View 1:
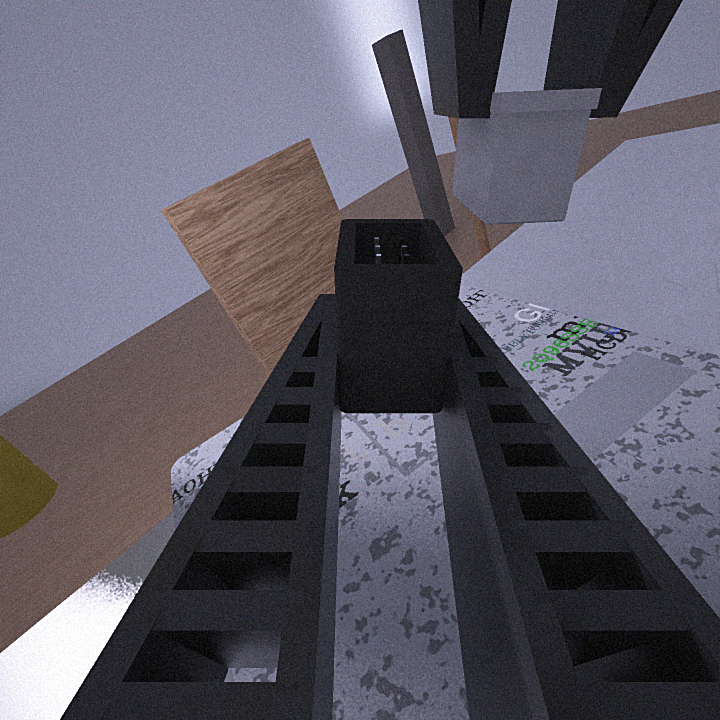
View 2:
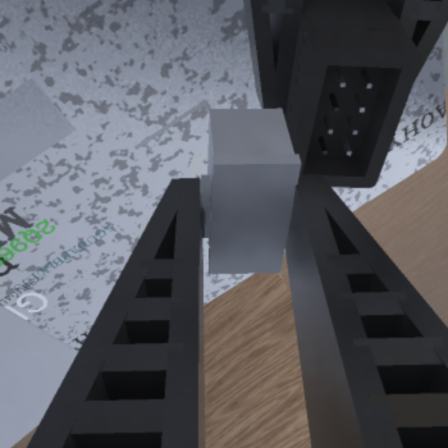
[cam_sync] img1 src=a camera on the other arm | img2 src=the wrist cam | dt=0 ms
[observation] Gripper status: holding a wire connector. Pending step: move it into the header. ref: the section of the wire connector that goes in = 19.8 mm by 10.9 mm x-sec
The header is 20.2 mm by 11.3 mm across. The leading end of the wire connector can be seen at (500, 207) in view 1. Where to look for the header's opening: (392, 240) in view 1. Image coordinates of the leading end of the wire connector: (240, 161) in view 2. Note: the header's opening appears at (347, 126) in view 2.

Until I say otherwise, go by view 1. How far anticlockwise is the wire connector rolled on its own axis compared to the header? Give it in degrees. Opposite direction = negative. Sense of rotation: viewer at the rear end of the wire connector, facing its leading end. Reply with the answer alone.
2
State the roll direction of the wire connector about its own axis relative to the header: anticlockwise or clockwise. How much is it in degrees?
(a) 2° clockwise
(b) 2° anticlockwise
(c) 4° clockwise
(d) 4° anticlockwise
b
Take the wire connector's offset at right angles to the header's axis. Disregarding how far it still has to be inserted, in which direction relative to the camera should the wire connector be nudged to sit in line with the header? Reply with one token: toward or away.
toward
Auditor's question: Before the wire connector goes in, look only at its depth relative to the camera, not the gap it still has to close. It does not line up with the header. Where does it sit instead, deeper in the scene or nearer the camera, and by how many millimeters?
Deeper in the scene, 8.7 mm
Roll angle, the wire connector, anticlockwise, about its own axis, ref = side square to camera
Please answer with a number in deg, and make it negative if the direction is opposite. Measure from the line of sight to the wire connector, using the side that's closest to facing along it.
20
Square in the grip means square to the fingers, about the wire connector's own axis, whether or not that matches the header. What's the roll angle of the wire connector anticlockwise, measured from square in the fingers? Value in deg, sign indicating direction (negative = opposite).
-3
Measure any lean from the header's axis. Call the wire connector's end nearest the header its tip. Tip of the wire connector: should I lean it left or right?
Left.
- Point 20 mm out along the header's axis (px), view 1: (399, 78)
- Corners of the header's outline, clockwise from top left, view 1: (355, 222), (421, 222), (441, 264), (354, 264)
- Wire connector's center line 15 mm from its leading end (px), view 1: (518, 92)
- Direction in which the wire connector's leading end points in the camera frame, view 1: [0.04, 0.84, 0.55]
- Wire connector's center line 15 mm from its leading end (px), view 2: (250, 224)
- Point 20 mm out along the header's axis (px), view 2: (377, 206)
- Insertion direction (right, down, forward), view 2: [-0.01, -0.72, 0.69]
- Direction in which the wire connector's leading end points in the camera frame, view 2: [-0.04, -0.73, 0.69]
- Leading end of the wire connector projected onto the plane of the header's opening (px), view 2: (239, 148)
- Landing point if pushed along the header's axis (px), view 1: (496, 230)
